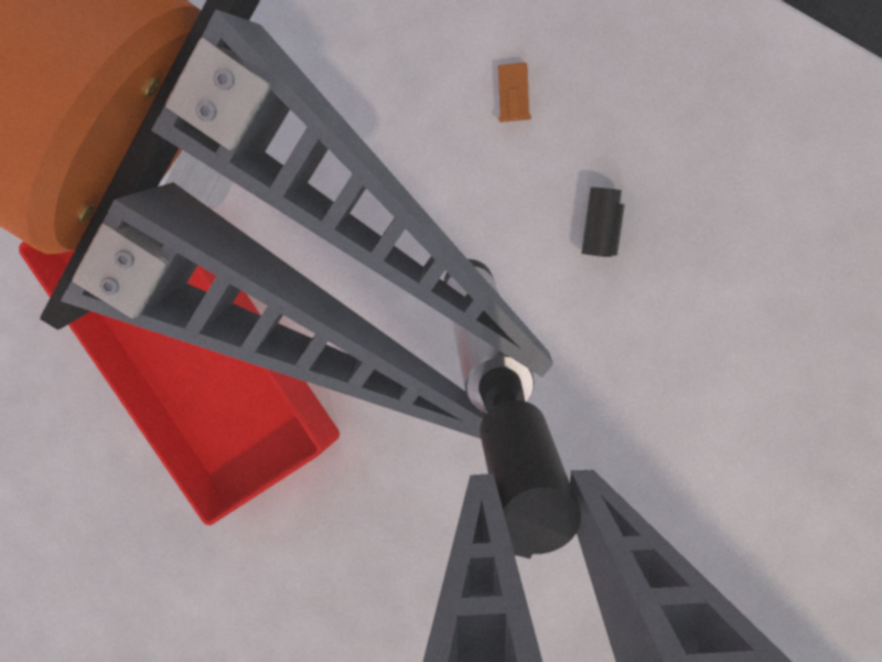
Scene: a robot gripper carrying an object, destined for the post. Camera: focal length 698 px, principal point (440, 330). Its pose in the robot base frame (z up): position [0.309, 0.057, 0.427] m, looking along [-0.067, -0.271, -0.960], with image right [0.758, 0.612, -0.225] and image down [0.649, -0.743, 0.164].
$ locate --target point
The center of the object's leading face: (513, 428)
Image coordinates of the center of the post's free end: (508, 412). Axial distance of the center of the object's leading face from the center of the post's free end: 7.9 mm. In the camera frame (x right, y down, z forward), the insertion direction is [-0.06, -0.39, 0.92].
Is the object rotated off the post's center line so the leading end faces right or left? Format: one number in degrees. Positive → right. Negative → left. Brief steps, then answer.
Leading end at (513, 428)
30 mm back along its center line: (535, 506)
If it were straight, that would be at (536, 505)
The difference has a component of 1.0 px left
At about 4.96 px/mm, that's 1.0 / 4.96 = 0.2 mm
Its back end leans asin(0.2 / 30) = 0° that way
Answer: 0
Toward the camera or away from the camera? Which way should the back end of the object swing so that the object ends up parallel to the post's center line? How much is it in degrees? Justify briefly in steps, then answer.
If it were straight, the object would be seen about 32° from end-on
It's seen about 33° from end-on
Its back end leans 33 - 32 = 1° away from the camera, so its leading end points toward the camera
Answer: toward, 1°
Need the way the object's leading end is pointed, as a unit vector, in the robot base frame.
[-0.36, 0.01, -0.93]
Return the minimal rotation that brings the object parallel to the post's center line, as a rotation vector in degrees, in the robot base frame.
[-1, 0, 0]
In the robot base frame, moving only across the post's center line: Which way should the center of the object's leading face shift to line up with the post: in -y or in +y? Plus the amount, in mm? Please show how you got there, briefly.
Move right ≈ 0.0 mm, along [0.54, 0.82, -0.21]
Move away from the camera ≈ 0.0 mm, along [0.76, -0.58, -0.29]
y: 0.0 × 0.82 + 0.0 × -0.58 = 0.0 mm
Answer: 0.0 mm
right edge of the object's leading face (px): (545, 419)
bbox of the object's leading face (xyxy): [479, 399, 546, 457]
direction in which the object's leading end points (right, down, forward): [-0.06, -0.40, 0.92]
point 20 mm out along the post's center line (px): (521, 456)
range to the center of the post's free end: 17.8 cm
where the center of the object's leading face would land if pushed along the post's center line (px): (508, 412)
